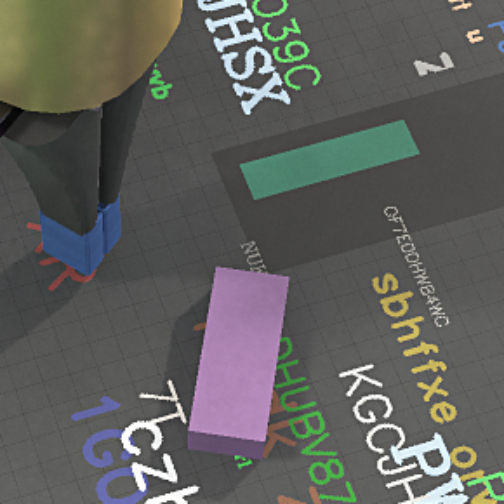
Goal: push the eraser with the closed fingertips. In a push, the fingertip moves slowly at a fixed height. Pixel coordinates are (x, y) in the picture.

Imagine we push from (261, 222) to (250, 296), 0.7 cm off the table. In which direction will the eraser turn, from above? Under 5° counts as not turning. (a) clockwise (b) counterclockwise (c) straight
c
